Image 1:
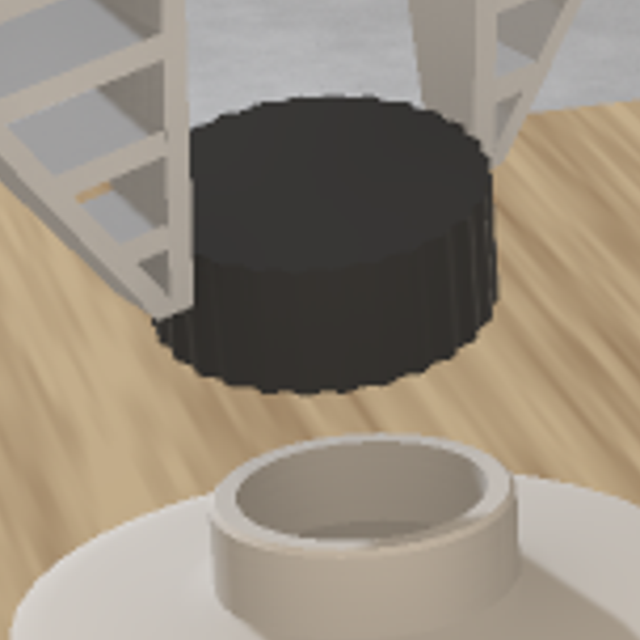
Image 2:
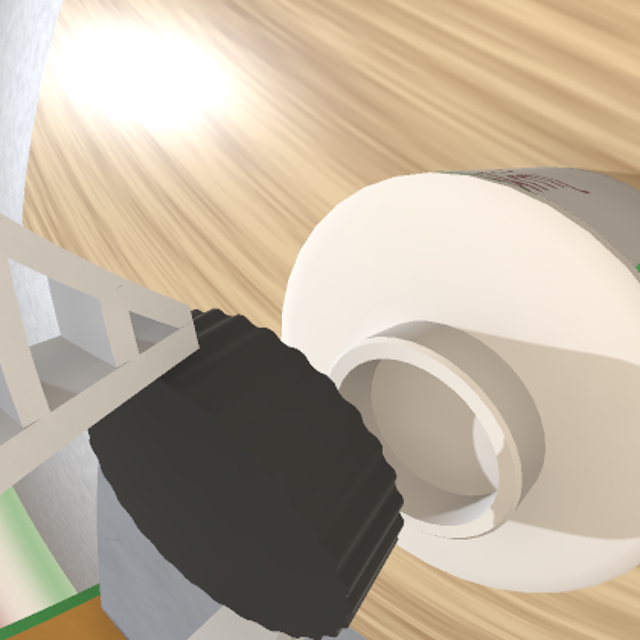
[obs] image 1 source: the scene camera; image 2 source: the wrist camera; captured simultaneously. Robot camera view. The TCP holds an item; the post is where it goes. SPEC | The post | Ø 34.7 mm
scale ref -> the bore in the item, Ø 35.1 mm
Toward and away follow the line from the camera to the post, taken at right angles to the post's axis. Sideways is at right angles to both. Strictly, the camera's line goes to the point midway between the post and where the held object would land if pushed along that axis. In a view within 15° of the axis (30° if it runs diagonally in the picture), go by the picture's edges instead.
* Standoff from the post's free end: 18.7 mm
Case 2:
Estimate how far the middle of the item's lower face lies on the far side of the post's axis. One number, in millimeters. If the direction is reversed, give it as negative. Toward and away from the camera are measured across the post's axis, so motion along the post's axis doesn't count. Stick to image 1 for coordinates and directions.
11.1
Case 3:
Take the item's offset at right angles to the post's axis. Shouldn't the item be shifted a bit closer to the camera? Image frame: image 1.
Yes
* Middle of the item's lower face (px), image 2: [266, 450]
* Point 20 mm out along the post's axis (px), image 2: [327, 509]
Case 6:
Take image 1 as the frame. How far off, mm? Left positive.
2.9 mm
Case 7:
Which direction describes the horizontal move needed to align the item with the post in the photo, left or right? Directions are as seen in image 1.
Right
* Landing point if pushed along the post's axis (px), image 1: [334, 453]
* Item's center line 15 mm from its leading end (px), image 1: [315, 185]
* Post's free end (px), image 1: [362, 489]
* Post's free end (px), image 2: [410, 447]
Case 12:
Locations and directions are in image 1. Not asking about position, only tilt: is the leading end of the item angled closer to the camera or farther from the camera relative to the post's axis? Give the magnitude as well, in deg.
Farther, 11.3°
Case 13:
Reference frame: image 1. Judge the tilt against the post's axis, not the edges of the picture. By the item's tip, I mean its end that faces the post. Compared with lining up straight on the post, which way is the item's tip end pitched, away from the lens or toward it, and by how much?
Away from the lens, 11.3°
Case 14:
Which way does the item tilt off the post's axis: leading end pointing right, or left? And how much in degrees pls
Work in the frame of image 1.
Right, 1.1°
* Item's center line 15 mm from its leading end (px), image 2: [199, 513]
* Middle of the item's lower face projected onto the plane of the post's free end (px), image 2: [350, 405]
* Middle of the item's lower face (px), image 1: [325, 300]
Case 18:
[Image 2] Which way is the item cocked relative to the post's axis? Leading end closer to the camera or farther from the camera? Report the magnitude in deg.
Farther, 1.6°
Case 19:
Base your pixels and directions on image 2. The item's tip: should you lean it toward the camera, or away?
toward
